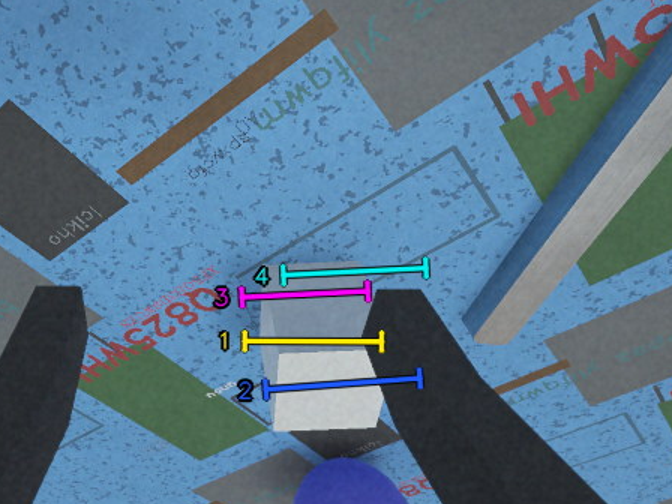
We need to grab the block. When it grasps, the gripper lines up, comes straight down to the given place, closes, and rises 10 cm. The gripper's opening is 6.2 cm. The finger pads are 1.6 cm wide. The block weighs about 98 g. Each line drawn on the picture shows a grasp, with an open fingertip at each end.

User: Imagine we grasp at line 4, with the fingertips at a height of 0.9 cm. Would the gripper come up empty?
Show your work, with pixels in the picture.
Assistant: Open fingertips: (283, 275) and (425, 268)
Way in: a finger hits the block at (298, 362).
Answer: Yes
